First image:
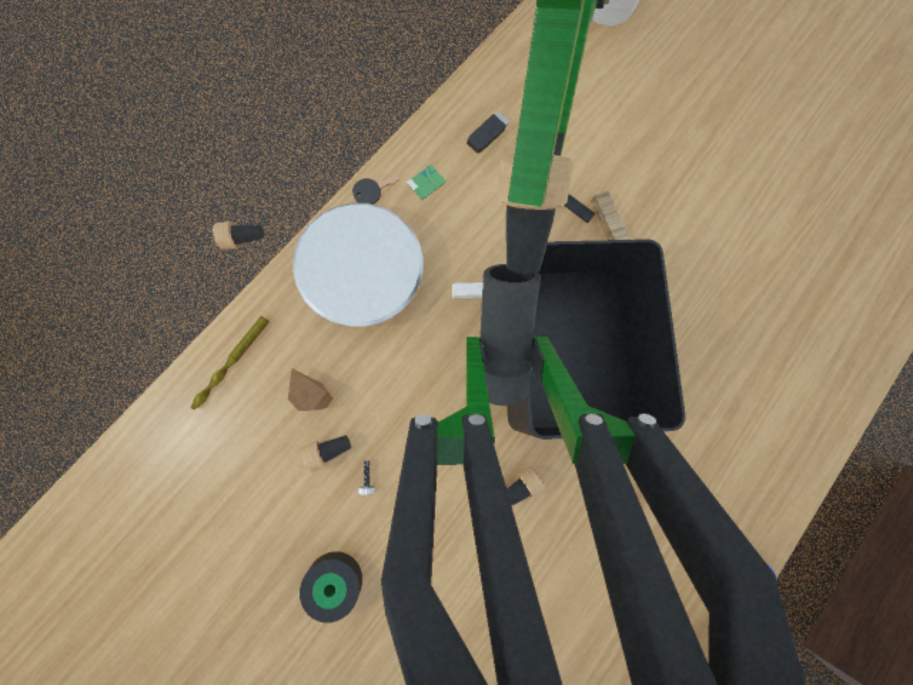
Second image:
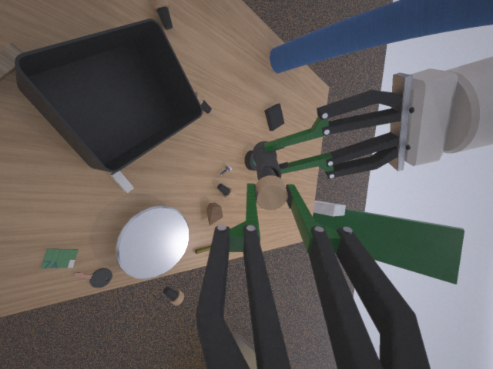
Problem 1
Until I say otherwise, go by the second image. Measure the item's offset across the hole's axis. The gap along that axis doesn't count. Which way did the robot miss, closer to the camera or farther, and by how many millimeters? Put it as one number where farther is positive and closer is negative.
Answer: -4.3 mm

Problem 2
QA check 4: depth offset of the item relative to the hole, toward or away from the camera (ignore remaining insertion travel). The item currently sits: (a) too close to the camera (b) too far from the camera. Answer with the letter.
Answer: a

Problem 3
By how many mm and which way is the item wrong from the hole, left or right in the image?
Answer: 2.1 mm left
